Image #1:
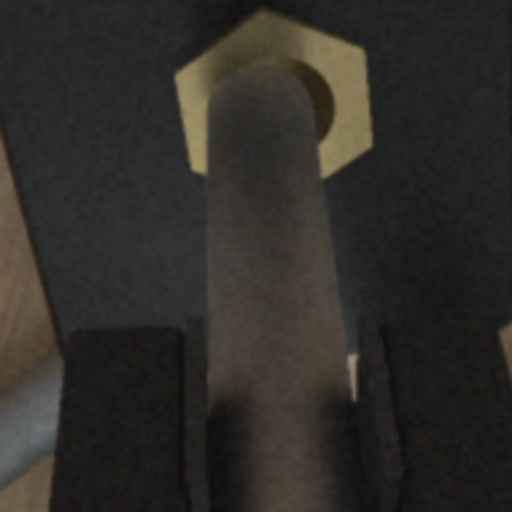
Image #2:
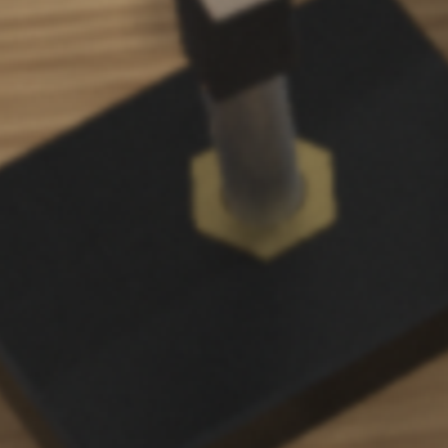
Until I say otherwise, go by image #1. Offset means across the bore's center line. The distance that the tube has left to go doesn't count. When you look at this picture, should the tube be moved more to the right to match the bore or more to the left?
right
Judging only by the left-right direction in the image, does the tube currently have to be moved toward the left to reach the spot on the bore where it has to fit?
No
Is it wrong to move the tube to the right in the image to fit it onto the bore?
No
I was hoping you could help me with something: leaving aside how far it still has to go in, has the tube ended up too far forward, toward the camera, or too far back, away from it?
forward
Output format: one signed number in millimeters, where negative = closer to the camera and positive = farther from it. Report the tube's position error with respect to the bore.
-0.9
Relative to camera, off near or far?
Near
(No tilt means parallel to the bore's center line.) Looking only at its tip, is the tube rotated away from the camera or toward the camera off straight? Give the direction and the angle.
Away from the camera, 4°
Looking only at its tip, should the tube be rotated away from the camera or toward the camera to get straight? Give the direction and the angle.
Toward the camera, 4°
